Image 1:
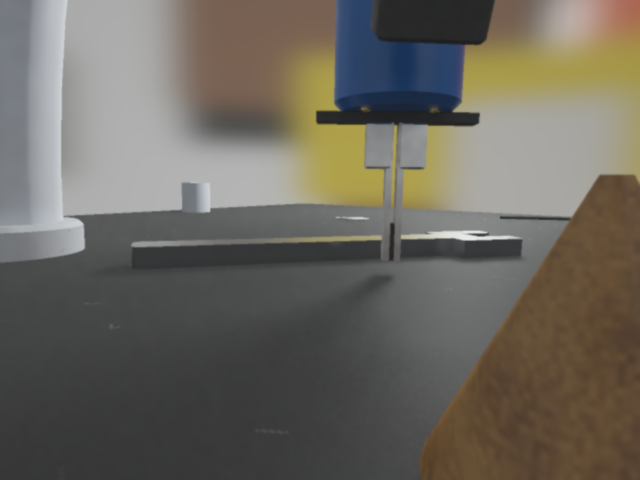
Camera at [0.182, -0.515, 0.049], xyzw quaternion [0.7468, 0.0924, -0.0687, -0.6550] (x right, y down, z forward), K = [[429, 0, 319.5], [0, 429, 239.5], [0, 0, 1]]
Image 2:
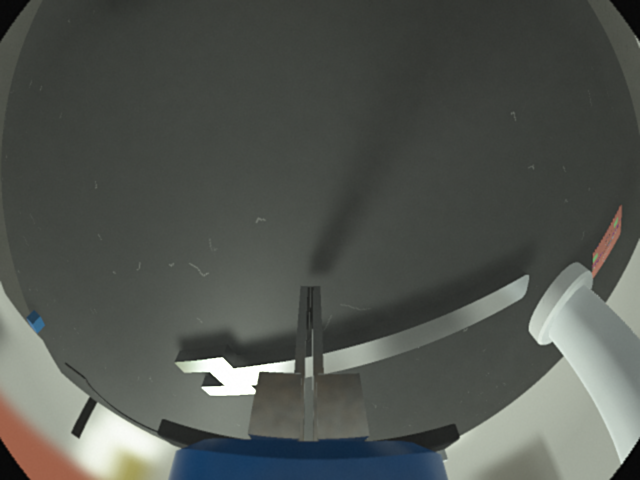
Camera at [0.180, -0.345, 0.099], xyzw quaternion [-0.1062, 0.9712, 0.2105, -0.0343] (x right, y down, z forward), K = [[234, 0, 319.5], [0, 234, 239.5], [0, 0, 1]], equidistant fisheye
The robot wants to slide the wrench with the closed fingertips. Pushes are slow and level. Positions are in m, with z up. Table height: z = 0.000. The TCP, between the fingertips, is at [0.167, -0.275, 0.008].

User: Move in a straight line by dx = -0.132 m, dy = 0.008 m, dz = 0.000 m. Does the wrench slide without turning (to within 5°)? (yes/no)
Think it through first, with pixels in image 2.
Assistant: The push goes from [310, 293] to [489, 322].
In image 2, it goes mostly right.
The center of mass is at [333, 354].
The push's line passes above the center of mass.
Pushing right, above the center of mass, turns it clockwise.
Answer: no

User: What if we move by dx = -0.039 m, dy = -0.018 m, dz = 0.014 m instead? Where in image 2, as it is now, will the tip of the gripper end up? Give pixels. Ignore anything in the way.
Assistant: [405, 293]

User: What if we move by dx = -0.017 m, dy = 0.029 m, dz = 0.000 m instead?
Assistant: [329, 336]

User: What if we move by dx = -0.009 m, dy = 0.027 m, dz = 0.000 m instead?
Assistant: [316, 332]

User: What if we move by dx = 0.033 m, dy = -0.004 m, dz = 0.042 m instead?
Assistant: [216, 341]

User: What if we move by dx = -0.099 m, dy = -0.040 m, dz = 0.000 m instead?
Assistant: [494, 257]
